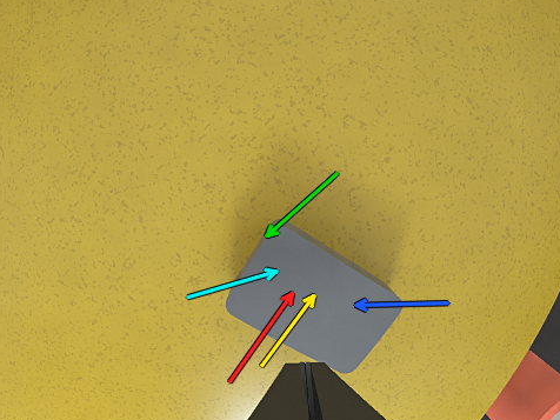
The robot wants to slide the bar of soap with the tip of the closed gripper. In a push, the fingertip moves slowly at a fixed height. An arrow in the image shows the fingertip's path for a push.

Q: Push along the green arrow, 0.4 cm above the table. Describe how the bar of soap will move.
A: It slides, and turns counterclockwise by about 35° (seen from above).
